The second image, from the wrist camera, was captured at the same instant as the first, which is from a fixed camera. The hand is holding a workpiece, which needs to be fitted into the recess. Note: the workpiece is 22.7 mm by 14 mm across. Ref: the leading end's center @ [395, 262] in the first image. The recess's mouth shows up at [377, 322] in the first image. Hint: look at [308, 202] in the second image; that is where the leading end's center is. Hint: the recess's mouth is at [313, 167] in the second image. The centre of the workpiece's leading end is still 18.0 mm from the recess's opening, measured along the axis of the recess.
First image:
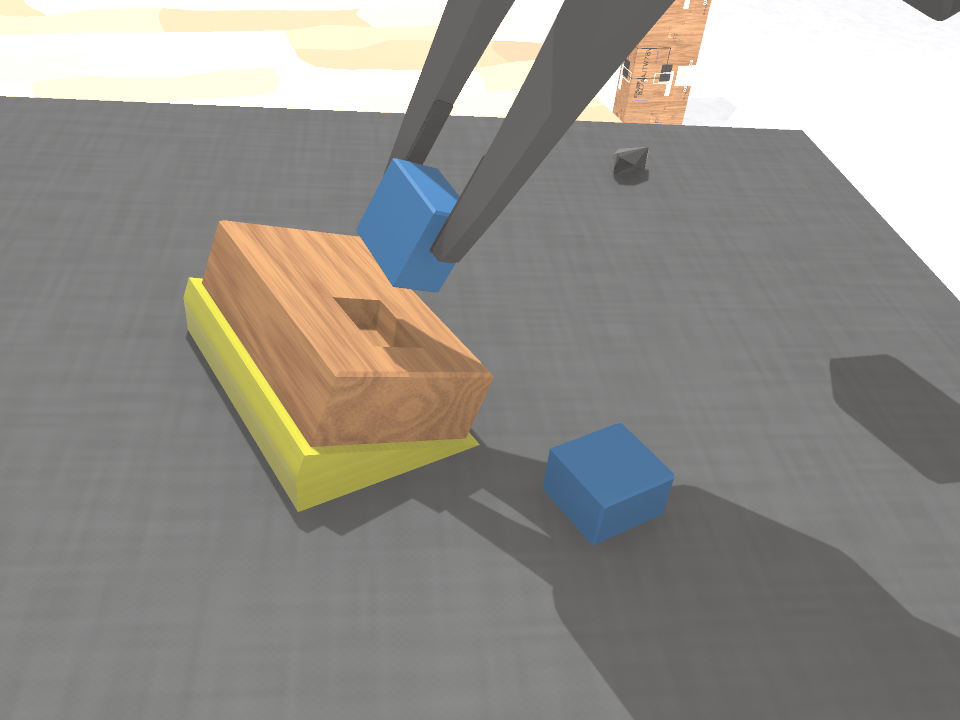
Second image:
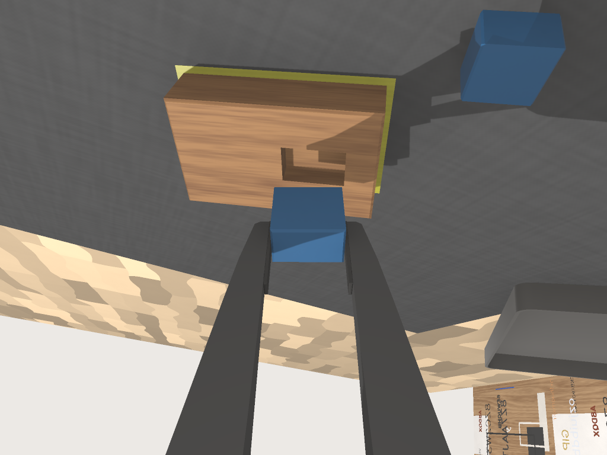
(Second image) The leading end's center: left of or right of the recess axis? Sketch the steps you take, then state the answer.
Leading end at [308, 202], recess at [313, 167]
Gap along the axis ≈ 18.0 mm
Pushed straight in, it lands at [315, 171]
Its miss has a component of 3.2 px right
Scale that way ≈ 2.67 px/mm
Offset = 3.2 / 2.67 = 1.2 mm
So: Right
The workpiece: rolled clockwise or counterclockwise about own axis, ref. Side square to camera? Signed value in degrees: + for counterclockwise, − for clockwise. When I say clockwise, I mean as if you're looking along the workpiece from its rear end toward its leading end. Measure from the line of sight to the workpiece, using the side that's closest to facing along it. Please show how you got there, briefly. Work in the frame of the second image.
Across its leading end, its midline runs from [277, 202] to [339, 202]
Square to the camera, that would run from [277, 202] to [339, 202]
So it's rolled about 0°
So: 0
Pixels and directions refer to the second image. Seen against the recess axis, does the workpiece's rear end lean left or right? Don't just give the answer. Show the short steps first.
Leading end at [308, 202]
20 mm back along its center line: [308, 242]
If it were straight, that would be at [298, 243]
The difference has a component of 9.0 px right
At about 3.2 px/mm, that's 9.0 / 3.2 = 2.8 mm
Its rear end leans asin(2.8 / 20) = 8° that way, so its leading end points left
So: Right
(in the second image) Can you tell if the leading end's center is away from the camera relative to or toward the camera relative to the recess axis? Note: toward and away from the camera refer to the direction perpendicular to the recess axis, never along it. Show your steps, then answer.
The second image: leading end at [308, 202], recess at [313, 167]
The first image: leading end at [395, 262], recess at [377, 322]
Let g be the gap along the axis, d the offset away from the second image's camera, and s the offset to the right in the second image
s ≈ 1.2 mm
In the second image it looks 12.2 mm out along the axis: 0.6 g + 0.8 d = 12.2
In the first image it looks 15.6 mm out along the axis: 0.91 g - 0.19 d - 0.37 s = 15.6
Solving: g = 18.0 mm, d = 1.8 mm
So: Away
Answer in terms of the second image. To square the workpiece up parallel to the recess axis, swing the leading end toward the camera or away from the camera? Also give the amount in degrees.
4 degrees toward
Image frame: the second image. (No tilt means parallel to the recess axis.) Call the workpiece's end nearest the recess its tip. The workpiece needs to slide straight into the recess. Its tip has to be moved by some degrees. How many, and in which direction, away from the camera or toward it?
4 degrees, toward the camera.
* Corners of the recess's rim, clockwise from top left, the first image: [332, 297], [380, 300], [423, 347], [373, 346]
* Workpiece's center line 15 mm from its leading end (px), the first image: [422, 213]
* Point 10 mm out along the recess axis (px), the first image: [389, 289]
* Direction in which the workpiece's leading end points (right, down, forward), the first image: [-0.48, 0.74, 0.47]
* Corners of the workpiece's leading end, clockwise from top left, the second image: [276, 187], [339, 187], [338, 216], [277, 216]
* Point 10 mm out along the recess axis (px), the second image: [309, 183]
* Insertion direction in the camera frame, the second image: [0.16, -0.69, 0.71]
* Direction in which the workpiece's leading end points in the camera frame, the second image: [0.01, -0.66, 0.75]
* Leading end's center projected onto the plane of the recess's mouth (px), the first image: [372, 323]
